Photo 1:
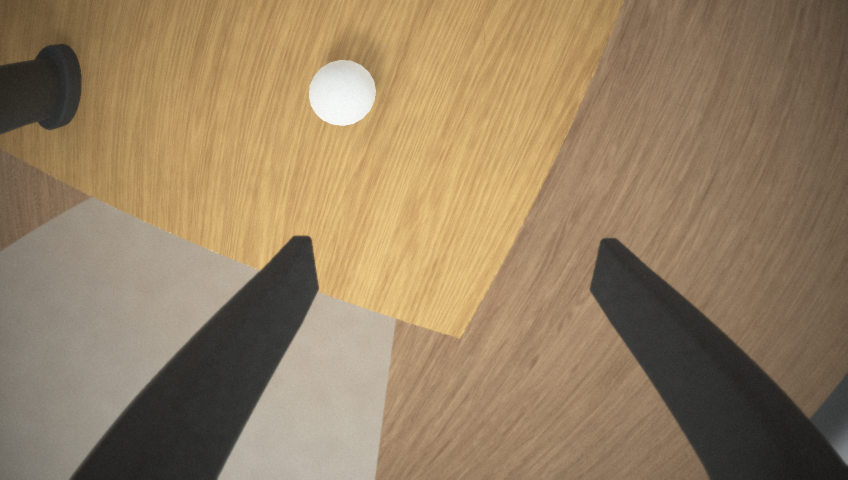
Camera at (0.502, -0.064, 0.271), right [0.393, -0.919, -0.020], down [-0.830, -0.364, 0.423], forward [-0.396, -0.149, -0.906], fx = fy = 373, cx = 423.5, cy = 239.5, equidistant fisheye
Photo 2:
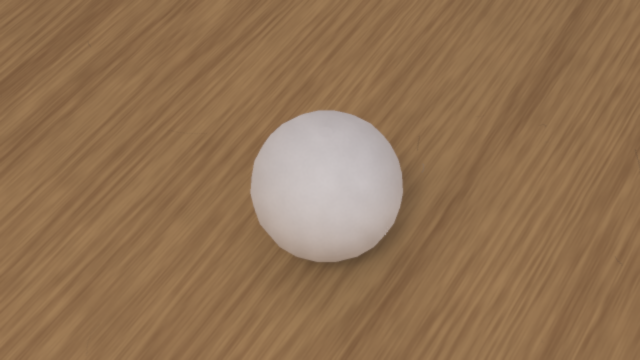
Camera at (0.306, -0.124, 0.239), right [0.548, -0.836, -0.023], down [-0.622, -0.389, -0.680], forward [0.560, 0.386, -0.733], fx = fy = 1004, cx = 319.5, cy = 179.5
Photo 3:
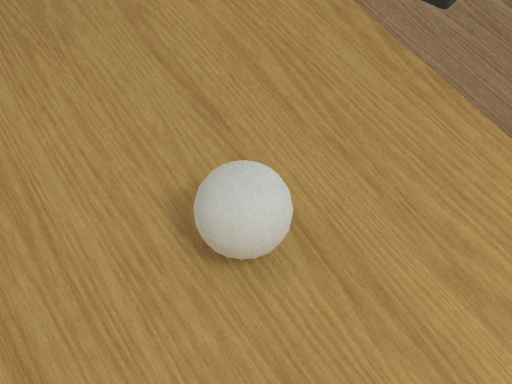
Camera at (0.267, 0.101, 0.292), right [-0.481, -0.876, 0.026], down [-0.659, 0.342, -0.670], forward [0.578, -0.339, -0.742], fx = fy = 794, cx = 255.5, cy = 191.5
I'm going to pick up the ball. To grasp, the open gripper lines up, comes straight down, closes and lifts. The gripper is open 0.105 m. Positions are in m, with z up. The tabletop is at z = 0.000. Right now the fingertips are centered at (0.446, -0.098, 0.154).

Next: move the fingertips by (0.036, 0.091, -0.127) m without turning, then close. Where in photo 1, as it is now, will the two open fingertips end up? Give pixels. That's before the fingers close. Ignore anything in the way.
(265, 81) and (420, 70)

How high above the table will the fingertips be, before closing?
0.027 m

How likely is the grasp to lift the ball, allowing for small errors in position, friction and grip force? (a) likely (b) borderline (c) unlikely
a

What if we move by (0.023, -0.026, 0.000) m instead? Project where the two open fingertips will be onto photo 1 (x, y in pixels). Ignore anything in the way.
(404, 238) and (670, 241)

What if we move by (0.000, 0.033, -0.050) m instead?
(283, 190) and (499, 190)

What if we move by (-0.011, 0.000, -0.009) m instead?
(314, 276) and (572, 278)
